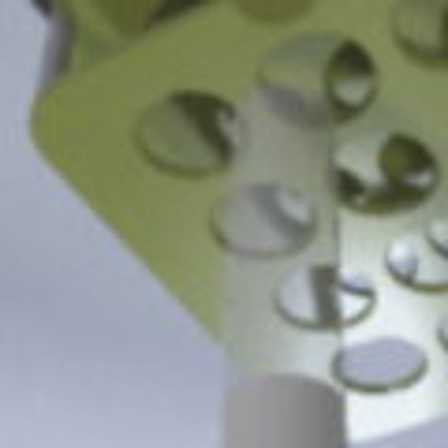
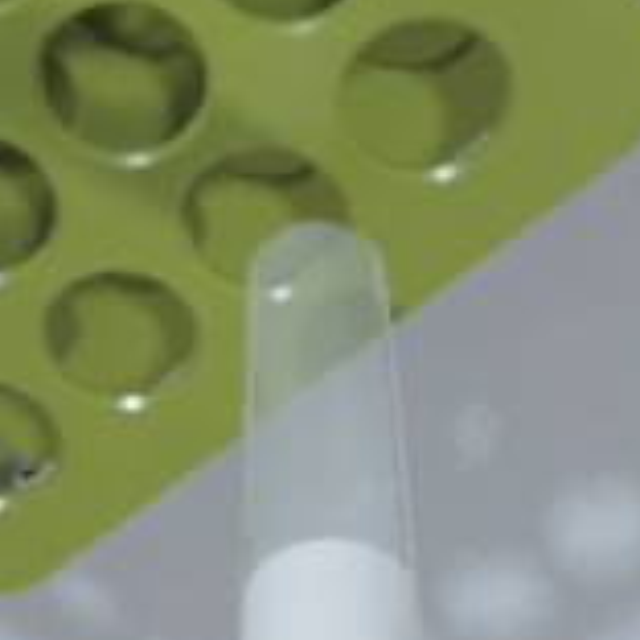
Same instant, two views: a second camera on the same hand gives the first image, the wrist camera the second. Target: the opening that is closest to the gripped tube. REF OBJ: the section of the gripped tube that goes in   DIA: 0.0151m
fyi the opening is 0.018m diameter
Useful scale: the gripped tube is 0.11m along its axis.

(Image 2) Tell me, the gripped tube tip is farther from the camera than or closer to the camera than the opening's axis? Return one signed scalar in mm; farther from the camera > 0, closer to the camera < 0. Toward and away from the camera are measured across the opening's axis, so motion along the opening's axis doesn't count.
0.5

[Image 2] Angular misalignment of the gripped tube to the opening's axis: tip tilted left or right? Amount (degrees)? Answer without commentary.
0.0°

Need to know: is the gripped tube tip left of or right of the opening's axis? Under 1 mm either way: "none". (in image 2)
right

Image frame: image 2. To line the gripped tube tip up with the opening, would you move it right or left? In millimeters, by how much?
left, 5.5 mm
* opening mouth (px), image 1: (318, 81)
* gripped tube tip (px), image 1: (284, 118)
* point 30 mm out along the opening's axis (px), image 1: (322, 216)
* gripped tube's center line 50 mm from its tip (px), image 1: (284, 382)
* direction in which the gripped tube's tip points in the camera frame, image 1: [0.02, -0.75, 0.66]
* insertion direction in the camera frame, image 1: [0.02, -0.75, 0.66]
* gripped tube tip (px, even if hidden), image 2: (316, 276)
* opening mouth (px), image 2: (265, 225)
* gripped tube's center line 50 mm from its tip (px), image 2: (328, 575)
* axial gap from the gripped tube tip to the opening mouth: 10.7 mm
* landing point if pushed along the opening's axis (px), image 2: (314, 228)
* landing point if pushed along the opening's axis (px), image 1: (284, 73)

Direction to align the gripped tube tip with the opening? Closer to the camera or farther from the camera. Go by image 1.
farther

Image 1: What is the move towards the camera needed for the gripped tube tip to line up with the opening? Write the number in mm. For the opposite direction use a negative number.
-1.7

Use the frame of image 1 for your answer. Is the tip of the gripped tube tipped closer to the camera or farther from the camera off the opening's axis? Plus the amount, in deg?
0.0°
